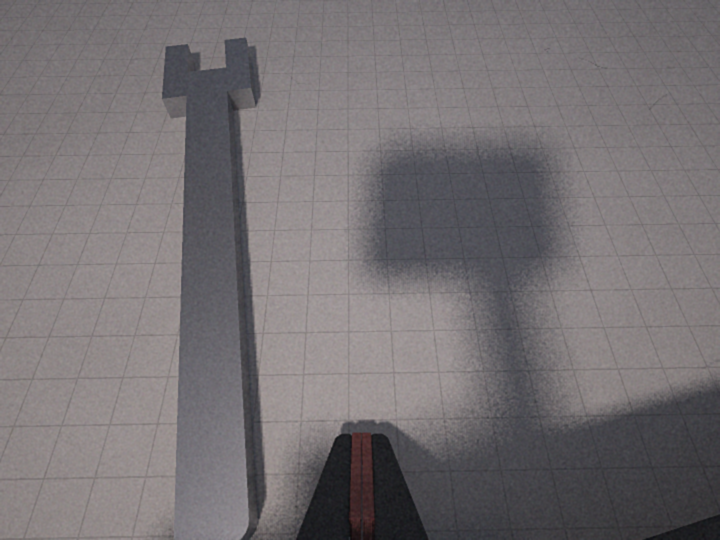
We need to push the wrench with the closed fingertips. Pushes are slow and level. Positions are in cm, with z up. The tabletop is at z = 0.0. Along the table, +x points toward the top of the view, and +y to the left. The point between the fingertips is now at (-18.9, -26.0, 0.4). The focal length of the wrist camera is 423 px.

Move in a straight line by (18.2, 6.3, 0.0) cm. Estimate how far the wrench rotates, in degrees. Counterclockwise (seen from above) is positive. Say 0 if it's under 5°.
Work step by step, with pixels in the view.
The push goes from (361, 441) to (230, 42).
In the view, it goes mostly up.
The center of mass is at (212, 194).
The push's line passes right of the center of mass.
Pushing up, right of the center of mass, turns it counterclockwise.
Answer: 9
